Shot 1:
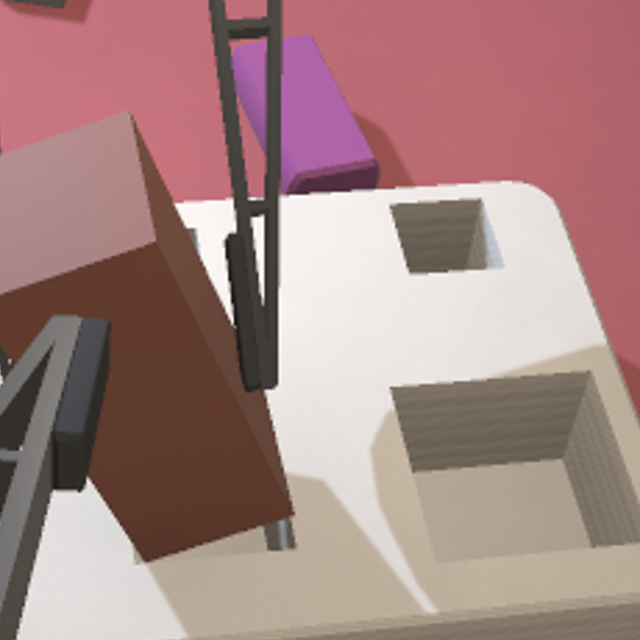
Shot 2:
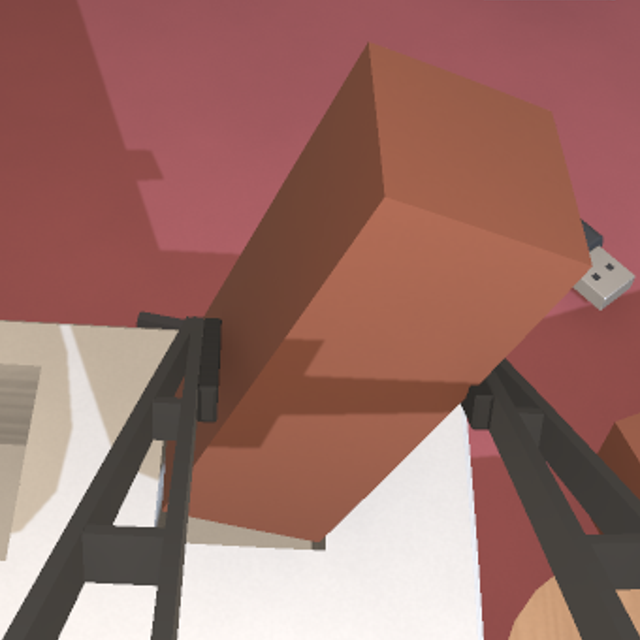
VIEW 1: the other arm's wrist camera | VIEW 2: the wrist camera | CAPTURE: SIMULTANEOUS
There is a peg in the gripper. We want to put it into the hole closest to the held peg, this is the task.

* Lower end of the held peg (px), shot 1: (206,476)
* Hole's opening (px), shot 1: (205,490)
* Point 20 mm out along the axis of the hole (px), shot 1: (210,418)
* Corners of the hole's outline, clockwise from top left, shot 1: (117,434), (270,421), (297,548), (134,564)
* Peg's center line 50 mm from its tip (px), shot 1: (107,298)
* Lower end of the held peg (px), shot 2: (244,455)
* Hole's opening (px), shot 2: (243,472)
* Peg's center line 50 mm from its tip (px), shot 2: (390,265)
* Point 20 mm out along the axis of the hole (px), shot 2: (247,403)
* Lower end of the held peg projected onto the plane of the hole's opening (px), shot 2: (243,470)
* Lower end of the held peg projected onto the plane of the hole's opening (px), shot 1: (205,492)
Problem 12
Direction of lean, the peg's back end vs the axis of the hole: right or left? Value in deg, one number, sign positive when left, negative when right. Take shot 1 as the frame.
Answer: 19
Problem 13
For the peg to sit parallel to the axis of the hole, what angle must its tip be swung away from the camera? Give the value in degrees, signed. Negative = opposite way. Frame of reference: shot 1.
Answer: -4
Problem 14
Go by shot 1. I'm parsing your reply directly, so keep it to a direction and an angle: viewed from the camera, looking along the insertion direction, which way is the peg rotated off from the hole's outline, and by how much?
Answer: counterclockwise 2°
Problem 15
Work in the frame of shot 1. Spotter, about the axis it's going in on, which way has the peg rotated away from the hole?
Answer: Counterclockwise
